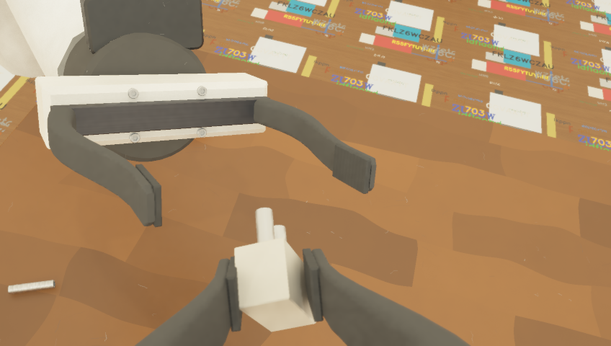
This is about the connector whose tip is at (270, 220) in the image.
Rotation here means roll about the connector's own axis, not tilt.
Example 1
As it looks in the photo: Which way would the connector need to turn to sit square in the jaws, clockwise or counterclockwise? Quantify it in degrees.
Clockwise, 16 deg
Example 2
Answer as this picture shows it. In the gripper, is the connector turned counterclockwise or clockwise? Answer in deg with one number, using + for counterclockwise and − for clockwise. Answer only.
+16
